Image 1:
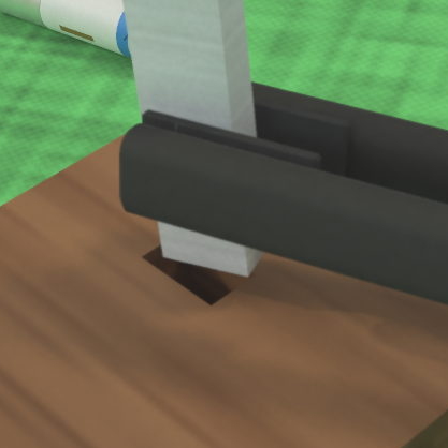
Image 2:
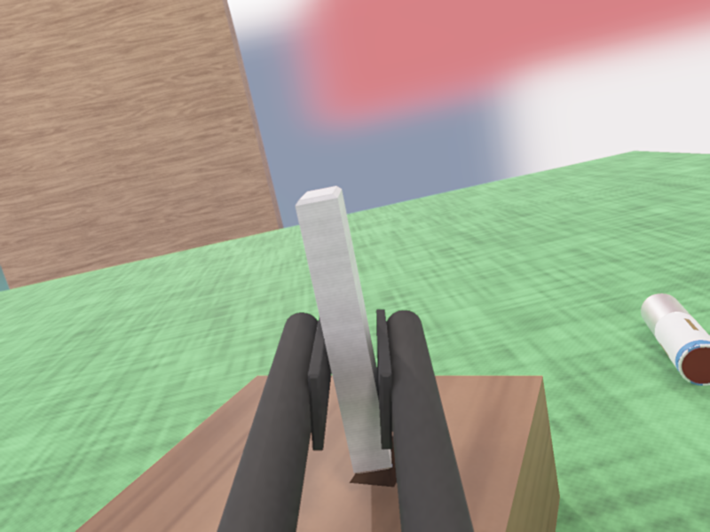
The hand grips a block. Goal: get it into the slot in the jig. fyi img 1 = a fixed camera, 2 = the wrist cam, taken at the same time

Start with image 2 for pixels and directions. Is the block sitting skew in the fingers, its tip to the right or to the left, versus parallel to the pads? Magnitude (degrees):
9° right

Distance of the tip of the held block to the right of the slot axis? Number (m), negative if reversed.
-0.0024

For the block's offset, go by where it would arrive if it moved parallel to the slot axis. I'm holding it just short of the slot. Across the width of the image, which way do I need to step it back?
To the right.

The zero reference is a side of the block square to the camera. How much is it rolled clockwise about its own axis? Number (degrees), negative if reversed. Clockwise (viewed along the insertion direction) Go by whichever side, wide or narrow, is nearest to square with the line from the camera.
6

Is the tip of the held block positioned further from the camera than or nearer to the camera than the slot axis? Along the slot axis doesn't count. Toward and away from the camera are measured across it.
nearer

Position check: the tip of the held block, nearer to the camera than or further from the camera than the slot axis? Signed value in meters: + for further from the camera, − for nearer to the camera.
-0.0043

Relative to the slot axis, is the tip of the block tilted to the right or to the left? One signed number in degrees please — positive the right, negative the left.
-1

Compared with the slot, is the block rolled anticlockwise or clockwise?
anticlockwise

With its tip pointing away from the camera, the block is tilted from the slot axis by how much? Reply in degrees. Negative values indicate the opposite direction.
-1
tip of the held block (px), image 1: [215, 256]
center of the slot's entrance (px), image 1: [198, 265]
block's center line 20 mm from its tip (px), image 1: [202, 153]
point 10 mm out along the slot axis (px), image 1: [191, 218]
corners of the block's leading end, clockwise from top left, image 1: [186, 237], [260, 254], [246, 276], [170, 258]
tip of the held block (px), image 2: [373, 452]
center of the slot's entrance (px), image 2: [386, 459]
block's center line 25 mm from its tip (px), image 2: [348, 336]
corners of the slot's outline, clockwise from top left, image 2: [379, 435], [420, 437], [394, 487], [349, 482]
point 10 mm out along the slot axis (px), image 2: [377, 416]
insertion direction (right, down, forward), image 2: [0.21, 0.95, 0.23]
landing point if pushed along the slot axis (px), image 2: [378, 473]
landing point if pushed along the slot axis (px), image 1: [218, 279]

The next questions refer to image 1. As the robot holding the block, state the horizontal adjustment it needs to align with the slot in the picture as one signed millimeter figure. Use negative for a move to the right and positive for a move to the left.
+3.0 mm
